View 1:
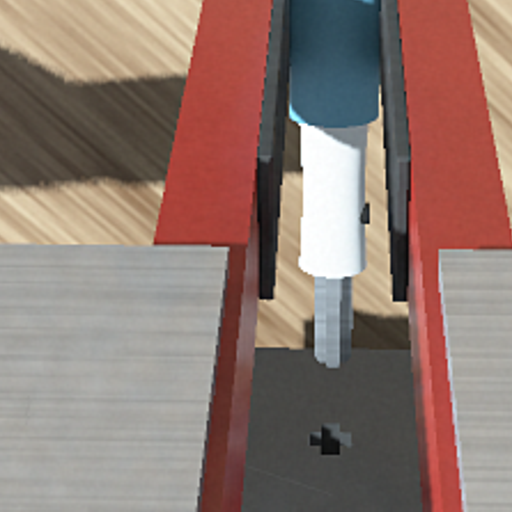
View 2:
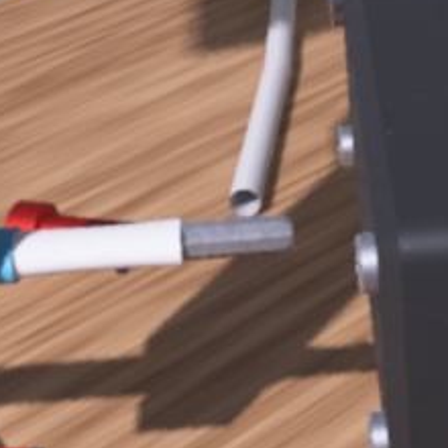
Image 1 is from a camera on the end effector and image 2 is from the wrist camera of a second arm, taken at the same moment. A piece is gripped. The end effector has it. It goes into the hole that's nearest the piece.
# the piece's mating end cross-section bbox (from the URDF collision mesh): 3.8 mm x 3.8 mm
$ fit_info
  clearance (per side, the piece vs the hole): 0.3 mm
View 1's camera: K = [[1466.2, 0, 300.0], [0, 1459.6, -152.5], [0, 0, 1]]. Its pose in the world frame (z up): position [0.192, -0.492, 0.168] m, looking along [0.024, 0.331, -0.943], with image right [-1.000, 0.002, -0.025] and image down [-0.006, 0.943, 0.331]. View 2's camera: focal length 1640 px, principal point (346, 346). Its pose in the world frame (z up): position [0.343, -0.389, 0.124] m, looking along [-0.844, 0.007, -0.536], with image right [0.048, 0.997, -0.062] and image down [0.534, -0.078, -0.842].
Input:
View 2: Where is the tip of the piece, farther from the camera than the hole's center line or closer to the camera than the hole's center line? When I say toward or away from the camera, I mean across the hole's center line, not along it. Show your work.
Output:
View 2: leading end at (292, 233), hole at (363, 203)
View 1: leading end at (332, 359), hole at (330, 439)
Let g be the gap along the axis, d the offset away from view 2's camera, and s the offset downward in view 2
s ≈ 2.6 mm
In view 2 it looks 7.6 mm out along the axis: 1.0 g + 0.02 d = 7.6
In view 1 it looks 0.2 mm across the axis (right is positive): 0.88 d - 0.47 s = 0.2
Solving: g = 7.6 mm, d = 1.6 mm
Answer: farther

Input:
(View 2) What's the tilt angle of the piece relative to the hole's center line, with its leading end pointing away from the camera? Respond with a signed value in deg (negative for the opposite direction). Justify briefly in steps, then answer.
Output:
Leading end at (292, 233)
20 mm back along its center line: (101, 248)
If it were straight, that would be at (101, 248)
The difference has a component of 0.0 px closer to the camera
At about 1.31 px/mm, that's 0.0 / 1.31 = 0.0 mm
Its back end leans asin(0.0 / 20) = 0° that way
Answer: 0
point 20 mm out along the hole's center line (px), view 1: (331, 275)
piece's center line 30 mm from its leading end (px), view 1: (334, 103)
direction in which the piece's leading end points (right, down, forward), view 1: [0.00, 0.94, 0.33]
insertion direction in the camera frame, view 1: [0.00, 0.94, 0.33]
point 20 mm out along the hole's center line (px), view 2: (170, 217)
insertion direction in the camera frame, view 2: [1.00, -0.08, 0.01]
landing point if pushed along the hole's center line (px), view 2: (365, 227)
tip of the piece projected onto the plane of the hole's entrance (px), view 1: (332, 418)
